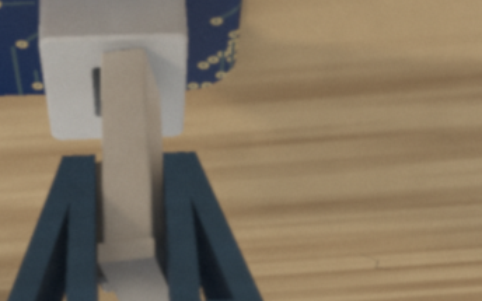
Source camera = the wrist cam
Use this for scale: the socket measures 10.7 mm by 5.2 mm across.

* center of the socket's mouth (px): (115, 92)
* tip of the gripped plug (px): (131, 73)
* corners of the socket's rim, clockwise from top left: (91, 67), (137, 65), (138, 115), (95, 116)
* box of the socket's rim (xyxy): [91, 65, 138, 116]
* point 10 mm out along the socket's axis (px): (117, 168)
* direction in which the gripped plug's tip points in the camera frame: [-0.03, -0.80, 0.60]
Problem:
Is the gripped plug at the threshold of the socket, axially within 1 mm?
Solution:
yes
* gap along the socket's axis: 0.2 mm
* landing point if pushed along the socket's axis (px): (131, 72)
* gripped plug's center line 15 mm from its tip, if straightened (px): (135, 192)
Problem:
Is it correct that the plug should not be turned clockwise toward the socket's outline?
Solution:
No
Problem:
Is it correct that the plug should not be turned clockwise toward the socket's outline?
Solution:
No
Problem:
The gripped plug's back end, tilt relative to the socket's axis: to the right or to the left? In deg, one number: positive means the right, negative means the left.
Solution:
0
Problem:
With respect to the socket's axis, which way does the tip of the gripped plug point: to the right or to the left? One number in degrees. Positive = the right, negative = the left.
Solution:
0
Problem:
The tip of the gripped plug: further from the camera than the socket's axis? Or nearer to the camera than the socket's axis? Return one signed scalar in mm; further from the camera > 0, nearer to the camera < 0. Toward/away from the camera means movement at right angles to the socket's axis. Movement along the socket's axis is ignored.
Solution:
-4.0
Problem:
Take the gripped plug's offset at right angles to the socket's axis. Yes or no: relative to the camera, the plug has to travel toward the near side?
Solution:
No
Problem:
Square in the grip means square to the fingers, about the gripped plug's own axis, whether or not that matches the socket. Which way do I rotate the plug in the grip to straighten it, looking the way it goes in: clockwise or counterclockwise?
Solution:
clockwise
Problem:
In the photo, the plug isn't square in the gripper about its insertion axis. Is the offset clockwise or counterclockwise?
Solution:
Counterclockwise
